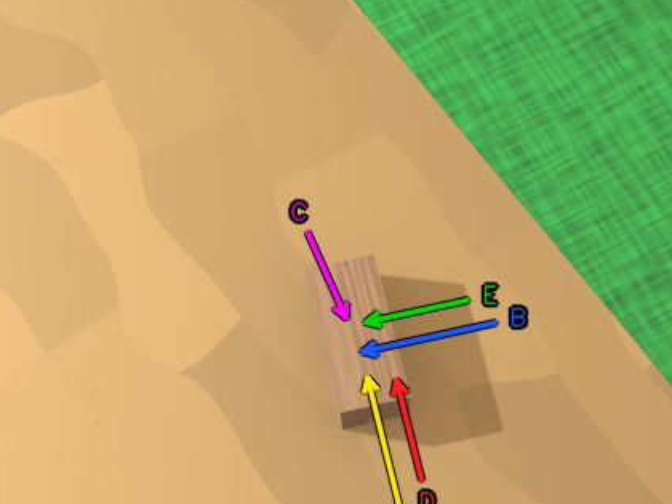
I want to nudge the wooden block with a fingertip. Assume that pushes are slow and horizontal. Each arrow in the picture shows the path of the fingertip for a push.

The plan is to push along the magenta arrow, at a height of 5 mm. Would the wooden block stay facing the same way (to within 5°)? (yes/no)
yes
